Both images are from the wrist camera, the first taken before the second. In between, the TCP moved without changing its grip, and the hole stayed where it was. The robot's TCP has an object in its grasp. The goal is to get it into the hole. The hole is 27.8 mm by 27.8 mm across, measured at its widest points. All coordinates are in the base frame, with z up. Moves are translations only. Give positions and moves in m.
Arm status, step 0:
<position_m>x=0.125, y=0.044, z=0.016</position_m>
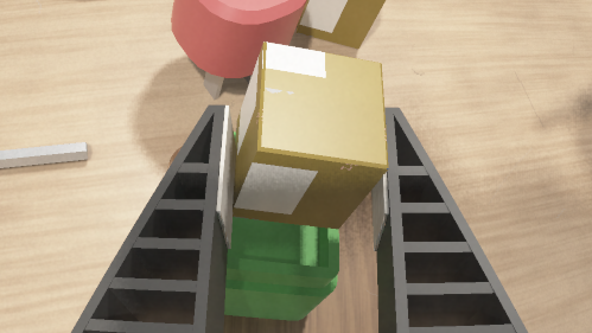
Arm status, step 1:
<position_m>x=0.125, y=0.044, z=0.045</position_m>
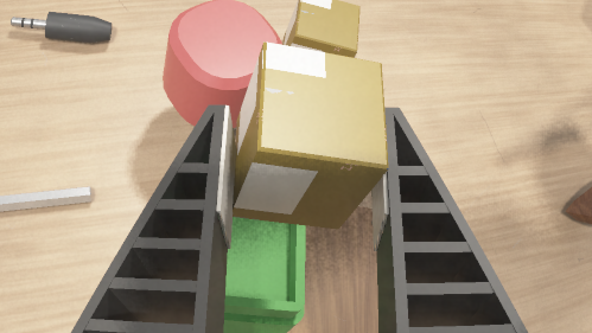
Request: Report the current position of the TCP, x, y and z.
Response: x=0.125, y=0.044, z=0.045
